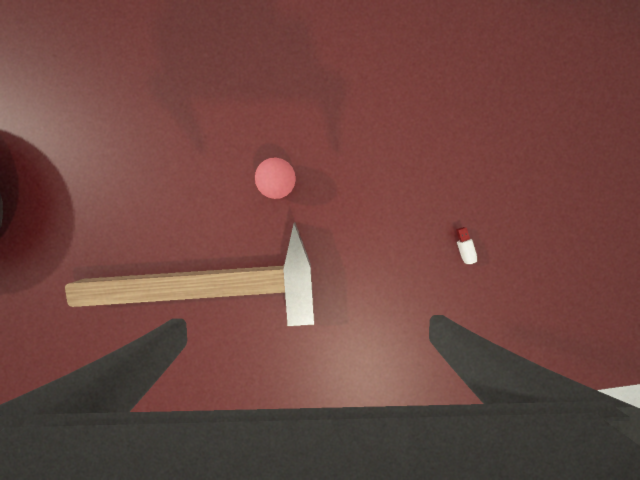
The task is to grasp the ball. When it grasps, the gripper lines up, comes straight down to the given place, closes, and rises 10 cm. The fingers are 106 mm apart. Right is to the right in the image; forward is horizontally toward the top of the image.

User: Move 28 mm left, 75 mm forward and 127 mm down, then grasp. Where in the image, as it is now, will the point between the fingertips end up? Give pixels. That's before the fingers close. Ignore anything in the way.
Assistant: (274, 179)

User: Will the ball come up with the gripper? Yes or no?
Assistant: No
